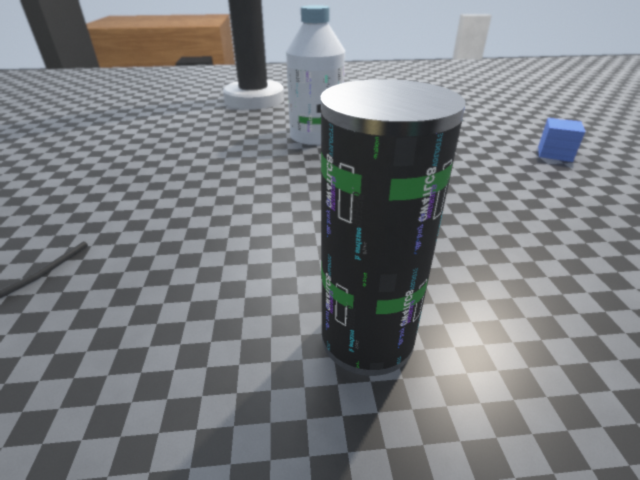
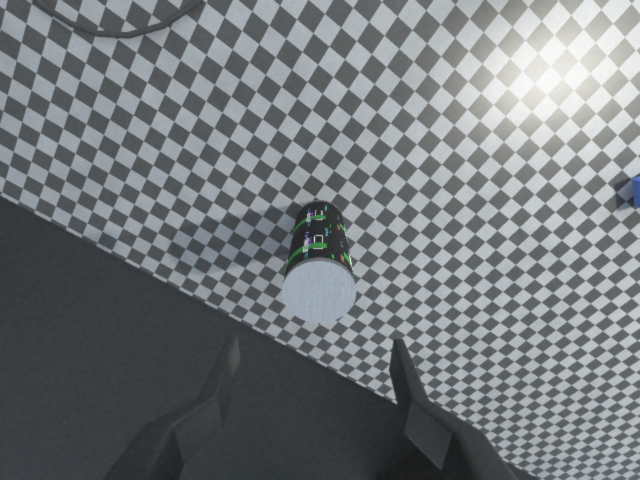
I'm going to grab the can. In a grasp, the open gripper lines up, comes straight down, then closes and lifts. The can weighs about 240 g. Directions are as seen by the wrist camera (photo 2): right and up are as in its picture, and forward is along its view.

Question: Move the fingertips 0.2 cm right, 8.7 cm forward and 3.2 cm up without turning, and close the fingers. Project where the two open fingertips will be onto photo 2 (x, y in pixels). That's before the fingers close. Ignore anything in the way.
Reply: [275, 259] and [364, 261]

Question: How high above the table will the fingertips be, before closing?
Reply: 13.3 cm

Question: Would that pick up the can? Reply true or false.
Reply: false

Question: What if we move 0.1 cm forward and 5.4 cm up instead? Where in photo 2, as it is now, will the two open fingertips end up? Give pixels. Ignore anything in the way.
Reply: [240, 218] and [390, 222]

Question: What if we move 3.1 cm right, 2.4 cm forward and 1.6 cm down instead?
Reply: [317, 368] and [444, 371]
